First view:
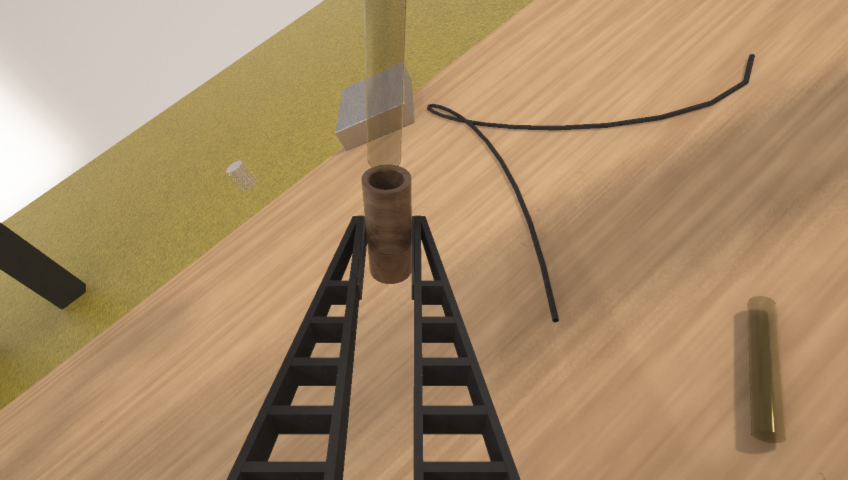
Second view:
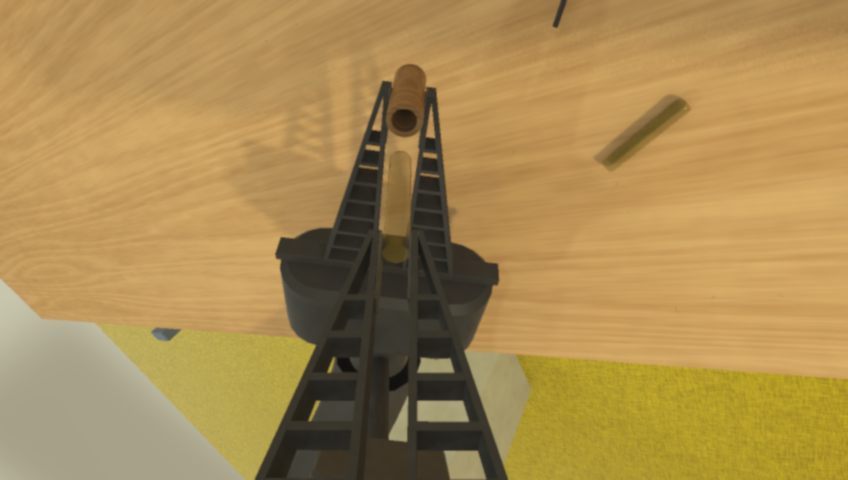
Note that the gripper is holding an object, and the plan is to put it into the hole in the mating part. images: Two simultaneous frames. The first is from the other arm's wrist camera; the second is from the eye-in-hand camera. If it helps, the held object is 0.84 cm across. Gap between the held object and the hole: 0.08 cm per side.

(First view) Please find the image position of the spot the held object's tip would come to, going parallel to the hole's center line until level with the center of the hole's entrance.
(386, 199)
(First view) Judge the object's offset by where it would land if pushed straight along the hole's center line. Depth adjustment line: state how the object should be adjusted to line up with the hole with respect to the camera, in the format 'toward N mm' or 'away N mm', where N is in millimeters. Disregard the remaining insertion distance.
away 10 mm
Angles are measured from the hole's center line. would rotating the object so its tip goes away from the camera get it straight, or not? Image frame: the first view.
no
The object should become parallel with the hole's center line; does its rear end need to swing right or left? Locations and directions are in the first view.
Left
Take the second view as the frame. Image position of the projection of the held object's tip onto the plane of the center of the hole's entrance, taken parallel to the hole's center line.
(402, 142)
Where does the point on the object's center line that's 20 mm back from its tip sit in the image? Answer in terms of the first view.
(384, 89)
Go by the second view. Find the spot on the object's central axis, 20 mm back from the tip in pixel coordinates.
(398, 193)
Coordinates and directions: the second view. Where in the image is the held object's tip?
(400, 158)
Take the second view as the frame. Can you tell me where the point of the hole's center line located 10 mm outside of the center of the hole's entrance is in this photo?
(402, 134)
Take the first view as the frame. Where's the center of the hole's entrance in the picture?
(386, 178)
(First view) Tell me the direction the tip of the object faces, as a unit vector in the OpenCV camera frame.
[-0.05, 0.71, 0.70]
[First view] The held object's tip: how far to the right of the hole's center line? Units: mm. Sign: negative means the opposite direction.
0
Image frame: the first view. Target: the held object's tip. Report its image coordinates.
(384, 163)
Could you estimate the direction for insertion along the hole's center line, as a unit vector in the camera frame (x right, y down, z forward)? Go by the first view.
[0.00, 0.74, 0.67]
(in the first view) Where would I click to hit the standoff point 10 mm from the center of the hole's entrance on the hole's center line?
(384, 147)
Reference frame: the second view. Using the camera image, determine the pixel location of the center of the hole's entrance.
(404, 121)
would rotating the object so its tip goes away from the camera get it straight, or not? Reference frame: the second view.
yes
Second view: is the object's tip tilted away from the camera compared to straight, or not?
no
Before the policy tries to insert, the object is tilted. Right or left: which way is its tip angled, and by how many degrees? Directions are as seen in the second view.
Left, 3 degrees
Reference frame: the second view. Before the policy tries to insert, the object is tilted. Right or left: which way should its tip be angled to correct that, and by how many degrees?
Right, 3 degrees
